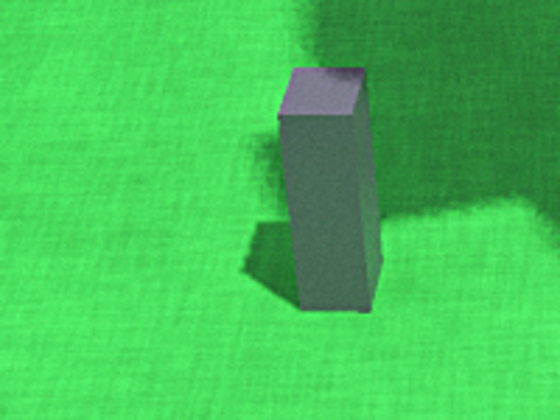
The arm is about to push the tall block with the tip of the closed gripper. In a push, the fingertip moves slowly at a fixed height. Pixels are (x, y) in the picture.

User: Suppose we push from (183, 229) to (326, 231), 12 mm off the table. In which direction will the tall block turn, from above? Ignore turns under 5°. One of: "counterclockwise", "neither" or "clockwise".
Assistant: clockwise
